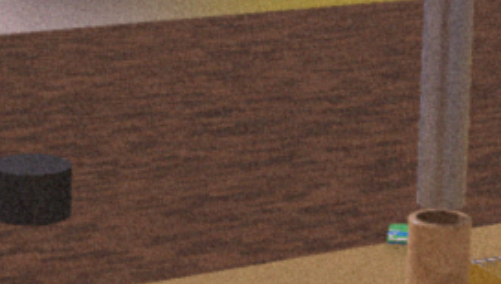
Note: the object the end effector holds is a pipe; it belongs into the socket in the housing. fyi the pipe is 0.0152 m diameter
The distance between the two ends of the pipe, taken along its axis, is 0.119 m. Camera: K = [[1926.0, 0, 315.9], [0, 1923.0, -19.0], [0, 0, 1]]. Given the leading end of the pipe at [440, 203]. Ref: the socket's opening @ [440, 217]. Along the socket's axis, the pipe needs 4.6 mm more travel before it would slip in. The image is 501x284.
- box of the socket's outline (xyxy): [415, 210, 464, 224]
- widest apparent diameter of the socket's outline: 49 px
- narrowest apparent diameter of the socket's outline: 14 px
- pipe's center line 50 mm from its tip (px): [447, 46]
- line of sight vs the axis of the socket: 73 degrees
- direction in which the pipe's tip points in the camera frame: [-0.03, 0.99, 0.16]
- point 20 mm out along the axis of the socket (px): [443, 155]
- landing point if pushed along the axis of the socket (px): [440, 217]
